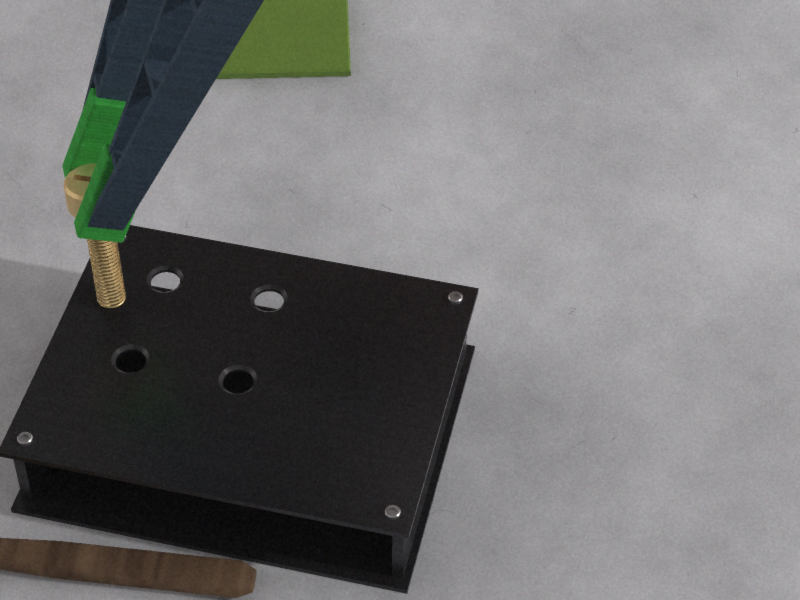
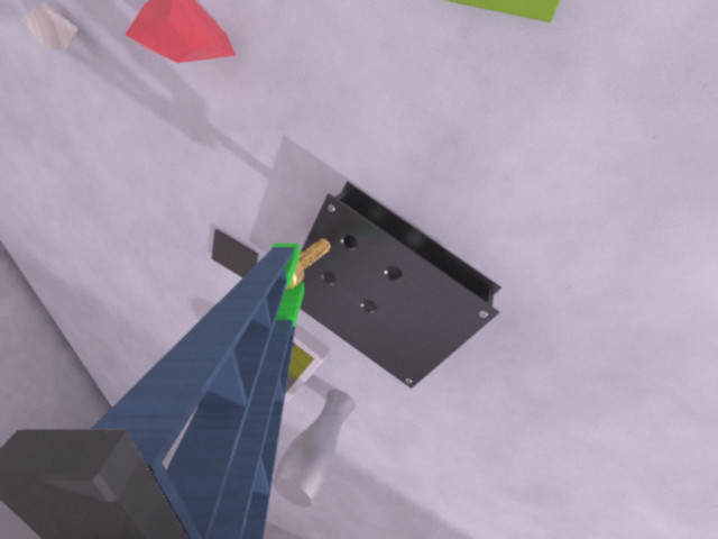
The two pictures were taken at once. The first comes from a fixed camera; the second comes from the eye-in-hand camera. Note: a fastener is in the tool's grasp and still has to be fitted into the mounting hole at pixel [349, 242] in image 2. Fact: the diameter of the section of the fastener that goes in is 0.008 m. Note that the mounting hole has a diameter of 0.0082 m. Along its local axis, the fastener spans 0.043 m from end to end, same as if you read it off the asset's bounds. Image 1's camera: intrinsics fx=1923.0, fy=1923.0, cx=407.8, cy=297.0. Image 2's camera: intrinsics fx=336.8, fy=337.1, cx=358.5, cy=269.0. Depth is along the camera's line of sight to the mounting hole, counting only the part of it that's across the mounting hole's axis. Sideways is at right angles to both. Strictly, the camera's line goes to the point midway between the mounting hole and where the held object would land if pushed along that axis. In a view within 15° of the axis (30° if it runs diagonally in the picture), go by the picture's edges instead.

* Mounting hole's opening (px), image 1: (165, 278)
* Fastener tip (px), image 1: (111, 299)
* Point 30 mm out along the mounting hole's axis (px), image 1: (156, 203)
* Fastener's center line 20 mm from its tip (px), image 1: (103, 245)
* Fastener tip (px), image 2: (324, 245)
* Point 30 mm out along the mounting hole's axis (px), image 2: (324, 267)
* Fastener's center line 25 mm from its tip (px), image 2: (301, 261)
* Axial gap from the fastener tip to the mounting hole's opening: 0 mm
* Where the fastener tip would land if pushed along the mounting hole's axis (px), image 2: (324, 244)
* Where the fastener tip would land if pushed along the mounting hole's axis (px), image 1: (111, 300)
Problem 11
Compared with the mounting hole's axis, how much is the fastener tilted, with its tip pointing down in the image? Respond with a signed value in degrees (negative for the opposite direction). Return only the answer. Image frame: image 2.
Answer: 3.2
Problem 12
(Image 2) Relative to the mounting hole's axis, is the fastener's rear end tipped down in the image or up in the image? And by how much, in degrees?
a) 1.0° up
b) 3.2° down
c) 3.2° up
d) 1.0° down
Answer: c
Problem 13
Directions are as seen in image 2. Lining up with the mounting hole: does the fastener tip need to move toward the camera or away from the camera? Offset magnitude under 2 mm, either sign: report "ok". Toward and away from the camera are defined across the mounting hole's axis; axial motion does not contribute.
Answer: Toward
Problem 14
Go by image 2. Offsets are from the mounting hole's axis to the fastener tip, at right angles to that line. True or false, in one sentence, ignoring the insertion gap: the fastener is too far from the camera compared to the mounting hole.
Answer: True, it is too far from the camera.
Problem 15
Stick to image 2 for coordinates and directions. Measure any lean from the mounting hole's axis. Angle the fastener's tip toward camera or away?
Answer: toward
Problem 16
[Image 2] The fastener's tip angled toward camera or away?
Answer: away
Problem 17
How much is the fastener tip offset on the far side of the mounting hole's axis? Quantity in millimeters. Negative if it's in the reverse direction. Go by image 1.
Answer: -5
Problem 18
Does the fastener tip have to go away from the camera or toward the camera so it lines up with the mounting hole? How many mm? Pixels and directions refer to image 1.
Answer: Away, 5 mm
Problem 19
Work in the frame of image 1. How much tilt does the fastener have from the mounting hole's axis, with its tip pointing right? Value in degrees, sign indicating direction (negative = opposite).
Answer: 0.7
